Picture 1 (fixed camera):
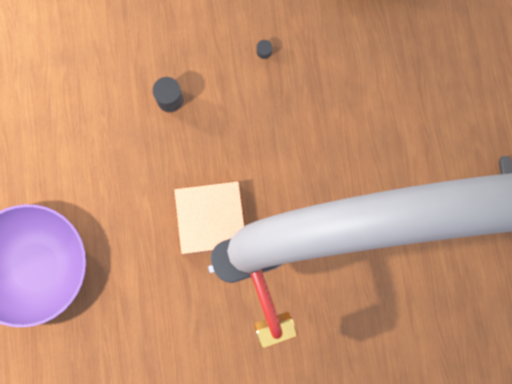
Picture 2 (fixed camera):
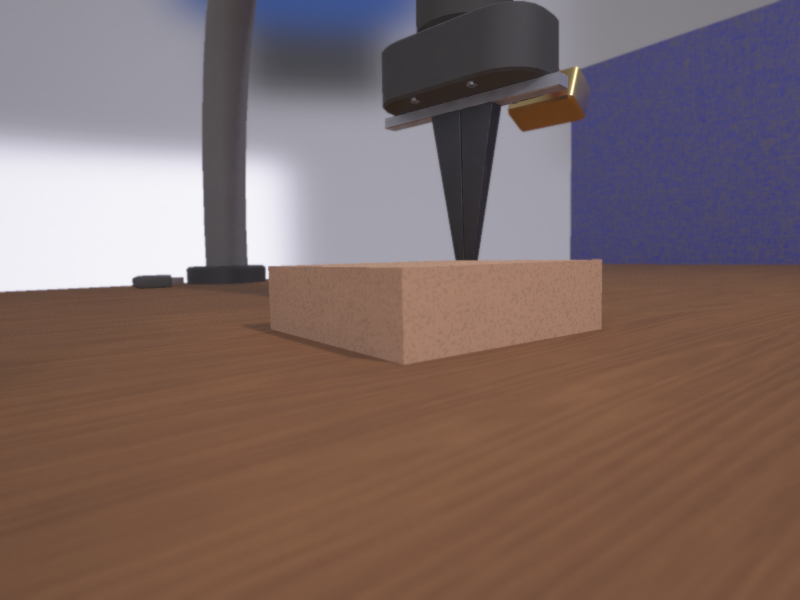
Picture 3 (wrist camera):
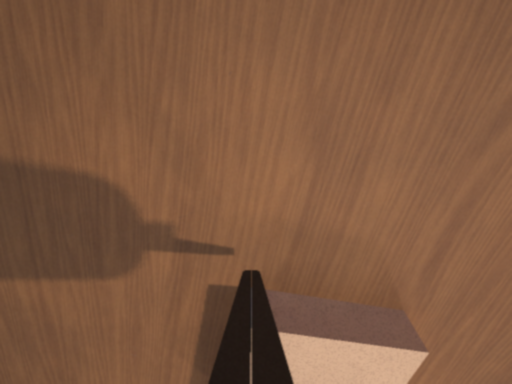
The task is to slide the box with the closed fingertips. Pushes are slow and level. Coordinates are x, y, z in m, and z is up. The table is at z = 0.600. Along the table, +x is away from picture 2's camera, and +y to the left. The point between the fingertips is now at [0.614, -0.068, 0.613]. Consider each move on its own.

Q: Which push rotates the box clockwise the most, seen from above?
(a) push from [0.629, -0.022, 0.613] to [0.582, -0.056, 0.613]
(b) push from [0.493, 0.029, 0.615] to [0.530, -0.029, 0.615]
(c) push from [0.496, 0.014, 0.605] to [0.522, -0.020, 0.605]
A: (a)

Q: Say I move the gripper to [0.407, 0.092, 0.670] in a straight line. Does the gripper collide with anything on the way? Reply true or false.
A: true

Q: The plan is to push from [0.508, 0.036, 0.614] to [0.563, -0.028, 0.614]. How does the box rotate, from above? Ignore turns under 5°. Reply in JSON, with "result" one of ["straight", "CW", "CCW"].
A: {"result": "CW"}

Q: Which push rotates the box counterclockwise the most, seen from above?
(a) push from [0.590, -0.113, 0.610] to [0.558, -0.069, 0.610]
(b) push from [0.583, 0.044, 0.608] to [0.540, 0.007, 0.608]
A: (b)

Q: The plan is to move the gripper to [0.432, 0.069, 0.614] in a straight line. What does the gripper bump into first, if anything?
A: The box

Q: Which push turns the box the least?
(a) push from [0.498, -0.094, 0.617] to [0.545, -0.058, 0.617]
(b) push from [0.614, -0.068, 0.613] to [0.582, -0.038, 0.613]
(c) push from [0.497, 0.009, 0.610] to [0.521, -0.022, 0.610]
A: (c)
